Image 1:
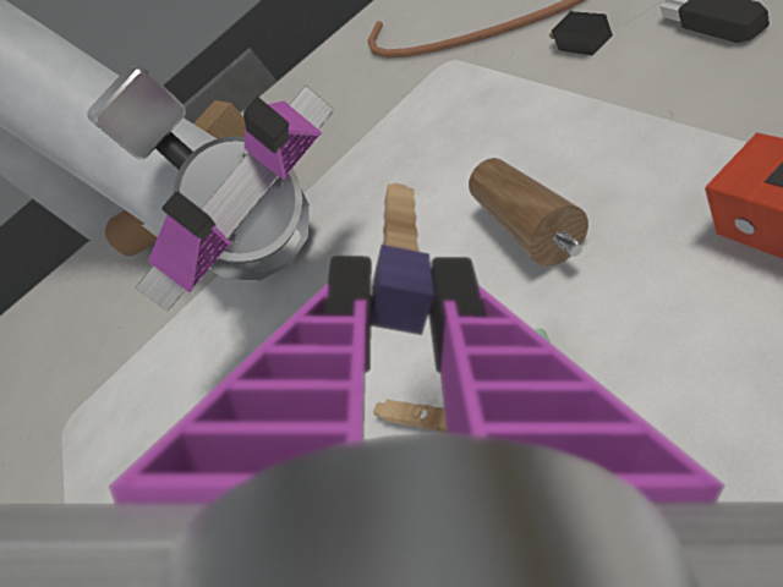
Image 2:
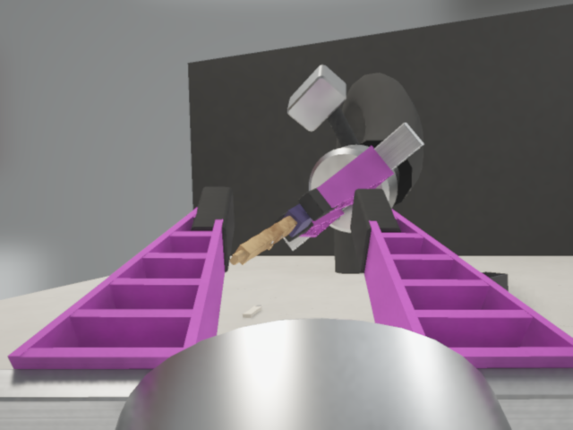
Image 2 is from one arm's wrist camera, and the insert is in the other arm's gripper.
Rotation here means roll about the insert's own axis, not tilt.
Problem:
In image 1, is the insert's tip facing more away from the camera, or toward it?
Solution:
away

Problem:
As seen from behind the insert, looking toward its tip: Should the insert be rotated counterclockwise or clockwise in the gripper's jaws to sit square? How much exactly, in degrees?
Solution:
11° counterclockwise

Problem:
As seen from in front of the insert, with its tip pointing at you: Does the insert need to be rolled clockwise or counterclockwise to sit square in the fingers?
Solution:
clockwise
